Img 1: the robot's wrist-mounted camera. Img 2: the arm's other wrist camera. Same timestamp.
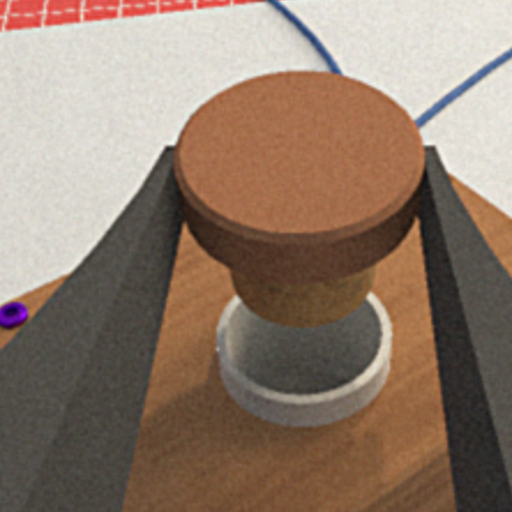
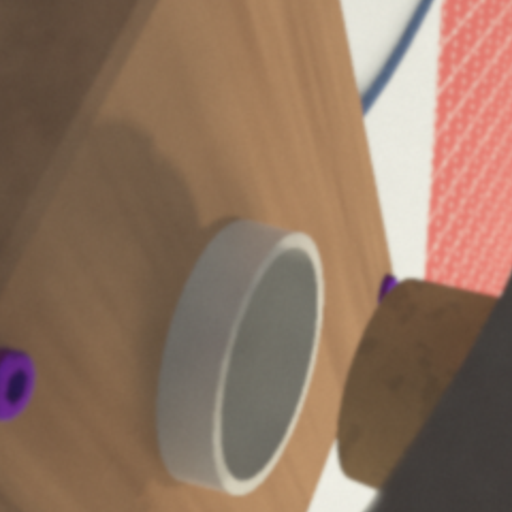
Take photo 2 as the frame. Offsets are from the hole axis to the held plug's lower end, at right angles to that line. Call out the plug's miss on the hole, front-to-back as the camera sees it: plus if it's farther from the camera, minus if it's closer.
+2.8 mm
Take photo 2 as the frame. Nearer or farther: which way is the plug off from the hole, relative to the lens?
Farther
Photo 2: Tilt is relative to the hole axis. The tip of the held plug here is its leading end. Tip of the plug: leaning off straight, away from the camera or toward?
Away
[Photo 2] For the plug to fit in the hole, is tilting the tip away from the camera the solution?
No
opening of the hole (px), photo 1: (304, 331)
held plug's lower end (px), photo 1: (303, 268)
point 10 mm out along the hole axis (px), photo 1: (302, 289)
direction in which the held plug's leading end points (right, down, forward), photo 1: [0.00, 0.70, 0.72]
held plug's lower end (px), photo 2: (384, 379)
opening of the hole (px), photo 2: (273, 365)
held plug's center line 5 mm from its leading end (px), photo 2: (427, 392)
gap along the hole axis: 11.6 mm
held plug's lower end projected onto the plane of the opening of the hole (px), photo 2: (284, 354)
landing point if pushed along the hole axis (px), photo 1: (304, 317)
